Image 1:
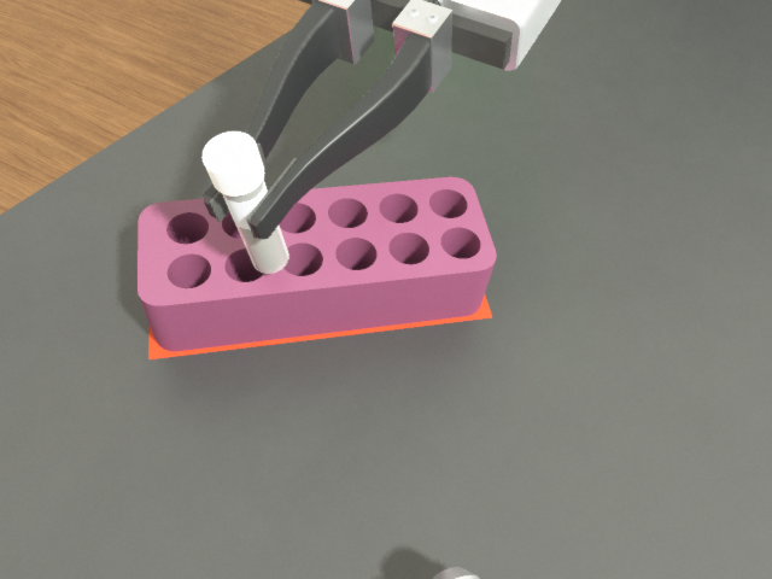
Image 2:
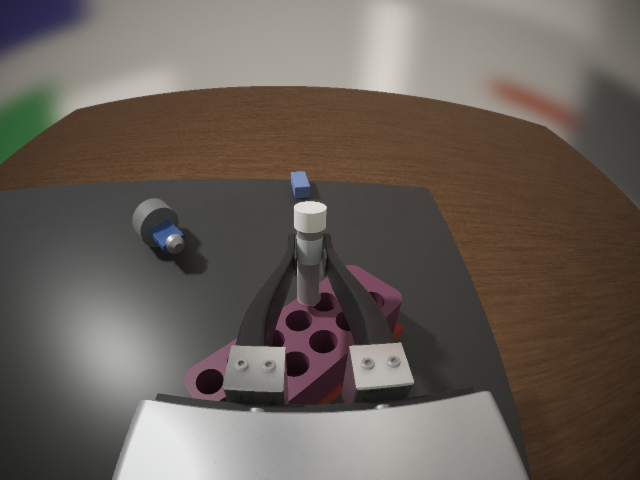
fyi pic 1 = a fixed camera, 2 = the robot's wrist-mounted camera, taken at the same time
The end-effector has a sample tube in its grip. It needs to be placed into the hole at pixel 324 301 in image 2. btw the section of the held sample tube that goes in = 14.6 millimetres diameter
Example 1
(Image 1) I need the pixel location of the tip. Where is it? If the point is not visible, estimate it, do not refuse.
(271, 259)
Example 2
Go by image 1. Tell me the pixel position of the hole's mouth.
(246, 265)
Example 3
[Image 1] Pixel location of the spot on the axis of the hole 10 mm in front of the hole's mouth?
(244, 249)
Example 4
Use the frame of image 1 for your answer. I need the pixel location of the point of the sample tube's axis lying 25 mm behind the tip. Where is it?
(256, 222)
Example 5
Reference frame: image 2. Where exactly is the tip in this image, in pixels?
(308, 300)
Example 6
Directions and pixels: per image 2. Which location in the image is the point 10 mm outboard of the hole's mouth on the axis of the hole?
(323, 291)
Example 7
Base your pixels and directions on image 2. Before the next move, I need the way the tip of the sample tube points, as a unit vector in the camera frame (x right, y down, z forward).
[-0.01, 0.88, 0.47]
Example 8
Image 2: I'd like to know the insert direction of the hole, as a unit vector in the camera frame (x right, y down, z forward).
[0.06, 0.80, 0.59]
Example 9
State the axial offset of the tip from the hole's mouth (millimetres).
7
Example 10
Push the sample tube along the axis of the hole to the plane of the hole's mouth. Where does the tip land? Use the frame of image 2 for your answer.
(309, 306)
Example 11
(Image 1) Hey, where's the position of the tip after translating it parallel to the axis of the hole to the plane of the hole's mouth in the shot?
(272, 269)
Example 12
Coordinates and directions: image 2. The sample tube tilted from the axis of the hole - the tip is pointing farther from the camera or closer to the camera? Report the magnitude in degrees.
9 deg closer
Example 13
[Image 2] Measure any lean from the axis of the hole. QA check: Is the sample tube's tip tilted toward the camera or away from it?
The tip is tilted 9° toward the camera.
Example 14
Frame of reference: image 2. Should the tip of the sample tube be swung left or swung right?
It should be swung right.
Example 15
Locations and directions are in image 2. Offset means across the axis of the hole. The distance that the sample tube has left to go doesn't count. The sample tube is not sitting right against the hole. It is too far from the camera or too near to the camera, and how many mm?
Too near to the camera, by 4 mm.
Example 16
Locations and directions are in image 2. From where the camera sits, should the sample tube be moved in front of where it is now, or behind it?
behind
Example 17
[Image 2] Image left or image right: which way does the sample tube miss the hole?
Image left
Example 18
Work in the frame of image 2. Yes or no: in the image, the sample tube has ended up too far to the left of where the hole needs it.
Yes
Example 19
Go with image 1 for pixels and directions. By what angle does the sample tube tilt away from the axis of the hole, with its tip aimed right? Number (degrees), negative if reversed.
+9
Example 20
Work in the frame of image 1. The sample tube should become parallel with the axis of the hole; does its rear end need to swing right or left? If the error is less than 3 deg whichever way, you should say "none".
right
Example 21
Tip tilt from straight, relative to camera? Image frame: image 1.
4° away from the camera.
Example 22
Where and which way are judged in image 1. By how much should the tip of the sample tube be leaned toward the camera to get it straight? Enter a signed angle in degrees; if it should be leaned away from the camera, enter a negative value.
4°
